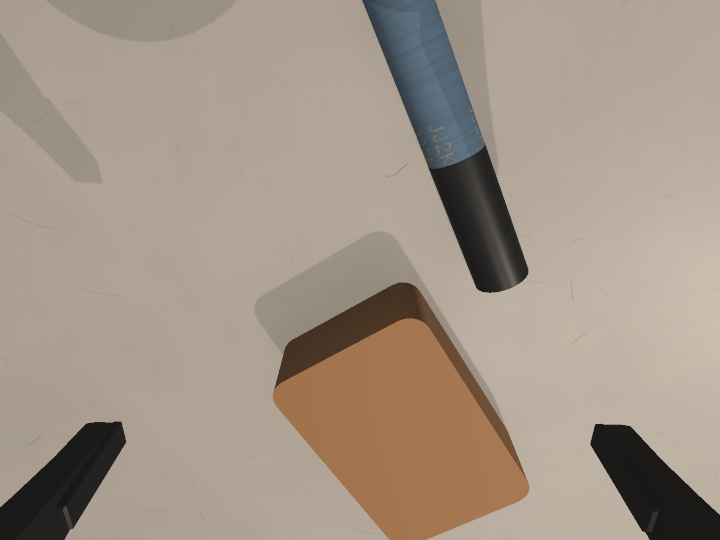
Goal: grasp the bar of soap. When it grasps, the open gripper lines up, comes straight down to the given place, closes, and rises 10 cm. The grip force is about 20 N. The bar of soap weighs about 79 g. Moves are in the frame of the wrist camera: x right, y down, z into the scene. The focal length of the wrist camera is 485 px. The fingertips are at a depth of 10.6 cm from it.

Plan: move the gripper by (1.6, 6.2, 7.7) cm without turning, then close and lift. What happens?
The fingers miss it, and close on air.

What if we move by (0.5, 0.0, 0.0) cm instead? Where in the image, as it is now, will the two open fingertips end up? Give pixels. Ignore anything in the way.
(147, 430) and (613, 433)

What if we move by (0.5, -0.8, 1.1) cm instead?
(170, 380) and (592, 382)

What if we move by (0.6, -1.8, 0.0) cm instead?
(152, 349) and (618, 351)
